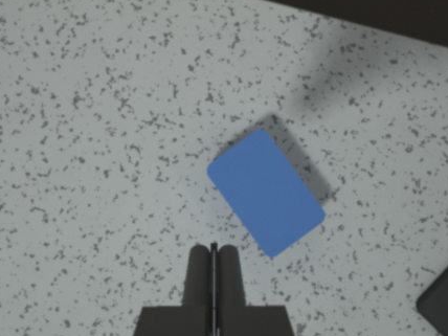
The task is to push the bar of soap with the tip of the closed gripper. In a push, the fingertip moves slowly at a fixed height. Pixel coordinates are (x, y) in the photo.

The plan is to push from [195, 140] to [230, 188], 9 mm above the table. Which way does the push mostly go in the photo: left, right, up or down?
down

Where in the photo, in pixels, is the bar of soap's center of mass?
[263, 191]

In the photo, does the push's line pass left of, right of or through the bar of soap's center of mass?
Left of it

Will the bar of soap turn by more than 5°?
Yes.
